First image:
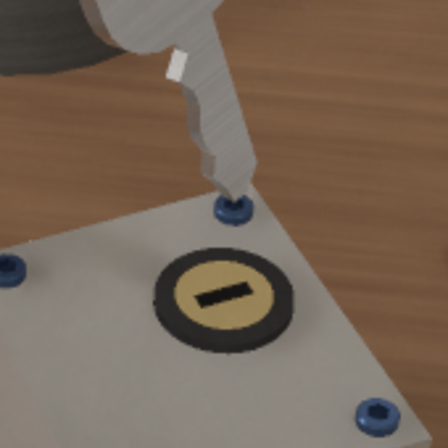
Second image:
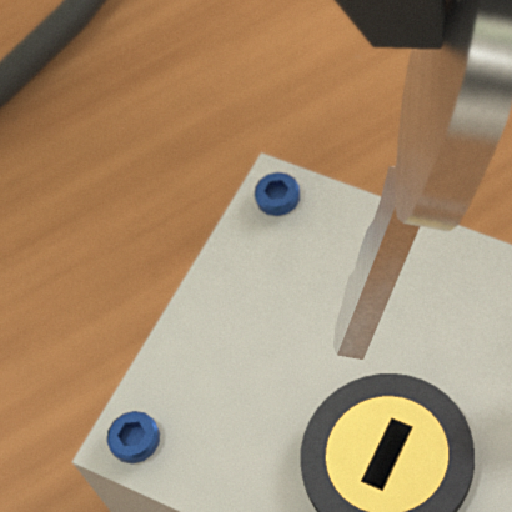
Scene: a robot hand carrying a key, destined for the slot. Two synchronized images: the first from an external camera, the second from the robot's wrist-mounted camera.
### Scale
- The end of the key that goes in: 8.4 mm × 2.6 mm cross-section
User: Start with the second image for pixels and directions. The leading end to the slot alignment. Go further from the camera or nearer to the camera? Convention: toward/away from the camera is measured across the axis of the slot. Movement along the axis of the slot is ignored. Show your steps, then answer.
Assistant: The second image: leading end at [346, 338], slot at [387, 453]
The first image: leading end at [234, 193], slot at [224, 294]
Let g be the gap along the axis, d the offset away from the second image's camera, and s the offset to the right in the second image
s ≈ -2.4 mm
In the second image it looks 11.9 mm out along the axis: 0.35 g + 0.94 d + 0.02 s = 11.9
In the first image it looks 14.1 mm out along the axis: 0.72 g - 0.61 d + 0.33 s = 14.1
Solving: g = 23.9 mm, d = 3.8 mm
=> nearer
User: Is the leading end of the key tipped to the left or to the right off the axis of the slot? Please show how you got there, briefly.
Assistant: Leading end at [346, 338]
30 mm back along its center line: [423, 144]
If it were straight, that would be at [318, 177]
The difference has a component of 109.8 px to the right
At about 12.24 px/mm, that's 109.8 / 12.24 = 9.0 mm
Its upper end leans asin(9.0 / 30) = 17° that way, so its leading end points to the left
=> left
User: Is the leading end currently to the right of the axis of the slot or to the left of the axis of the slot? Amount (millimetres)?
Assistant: 2.4 mm left
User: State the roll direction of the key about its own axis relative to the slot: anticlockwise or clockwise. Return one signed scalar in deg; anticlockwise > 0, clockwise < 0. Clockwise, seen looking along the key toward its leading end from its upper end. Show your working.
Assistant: Across its leading end, its midline runs from [334, 336] to [359, 340]
Matched to the slot, that would run from [335, 332] to [358, 344]
So it's rolled about 21° anticlockwise
=> +21
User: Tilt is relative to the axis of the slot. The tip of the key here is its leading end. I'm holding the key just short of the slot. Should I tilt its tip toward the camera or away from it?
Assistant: Away from the camera.
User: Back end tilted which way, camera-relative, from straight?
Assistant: Away from the camera.
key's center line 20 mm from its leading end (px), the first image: [197, 77]
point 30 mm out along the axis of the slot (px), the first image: [237, 139]
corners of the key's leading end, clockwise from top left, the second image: [335, 326], [360, 330], [358, 351], [333, 346]
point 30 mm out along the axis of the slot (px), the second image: [372, 344]
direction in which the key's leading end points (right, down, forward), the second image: [-0.25, 0.62, 0.75]
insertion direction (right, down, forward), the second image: [0.03, 0.52, 0.85]
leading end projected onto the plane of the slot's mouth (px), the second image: [362, 425]
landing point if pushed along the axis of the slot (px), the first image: [223, 316]
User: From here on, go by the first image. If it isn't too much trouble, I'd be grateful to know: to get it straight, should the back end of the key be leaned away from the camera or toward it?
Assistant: Toward
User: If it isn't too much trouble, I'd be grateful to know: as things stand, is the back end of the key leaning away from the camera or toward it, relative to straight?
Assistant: Away
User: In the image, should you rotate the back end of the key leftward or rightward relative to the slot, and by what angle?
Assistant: Rightward, 18°
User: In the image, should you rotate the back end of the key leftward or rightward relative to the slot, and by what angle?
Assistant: Rightward, 18°
